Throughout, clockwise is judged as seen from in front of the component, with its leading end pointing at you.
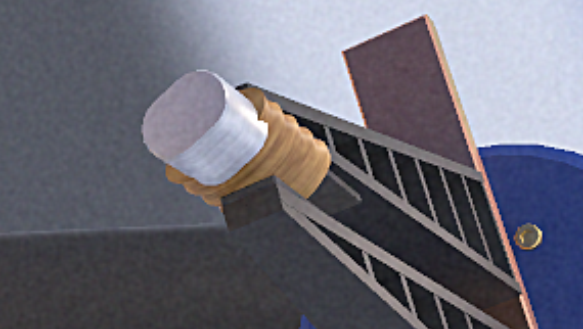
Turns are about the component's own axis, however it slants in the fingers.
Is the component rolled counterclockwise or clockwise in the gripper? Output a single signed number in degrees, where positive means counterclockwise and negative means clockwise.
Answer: +21.3

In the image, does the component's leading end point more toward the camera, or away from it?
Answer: toward
